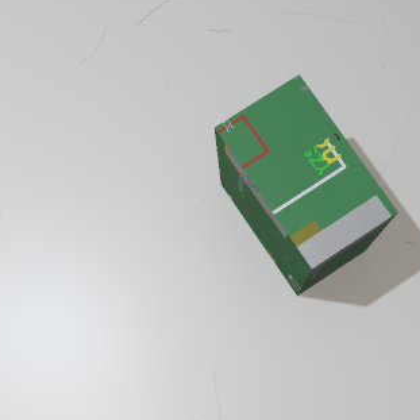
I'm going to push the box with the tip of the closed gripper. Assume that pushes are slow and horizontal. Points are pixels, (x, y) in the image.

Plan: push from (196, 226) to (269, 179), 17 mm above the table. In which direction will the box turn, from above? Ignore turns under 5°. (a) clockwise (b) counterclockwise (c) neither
a
